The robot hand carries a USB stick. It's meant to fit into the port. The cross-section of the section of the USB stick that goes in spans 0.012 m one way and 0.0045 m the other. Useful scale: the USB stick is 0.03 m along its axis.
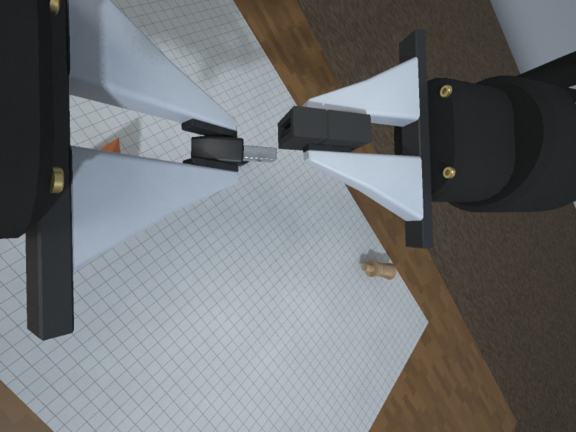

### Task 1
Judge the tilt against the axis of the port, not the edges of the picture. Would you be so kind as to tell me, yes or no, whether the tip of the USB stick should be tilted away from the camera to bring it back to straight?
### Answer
Yes
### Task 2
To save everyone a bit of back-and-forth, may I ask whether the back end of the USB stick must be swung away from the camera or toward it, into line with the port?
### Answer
Toward
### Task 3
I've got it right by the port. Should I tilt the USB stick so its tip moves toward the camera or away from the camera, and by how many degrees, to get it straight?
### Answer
Tip away from the camera, 10°
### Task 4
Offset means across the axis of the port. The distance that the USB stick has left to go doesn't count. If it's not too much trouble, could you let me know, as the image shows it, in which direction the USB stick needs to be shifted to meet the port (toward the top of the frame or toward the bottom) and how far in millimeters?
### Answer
Toward the top of the frame, 10.3 mm
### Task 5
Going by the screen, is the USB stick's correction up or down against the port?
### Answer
The correction is up on the screen.
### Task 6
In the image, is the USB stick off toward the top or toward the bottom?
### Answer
Bottom
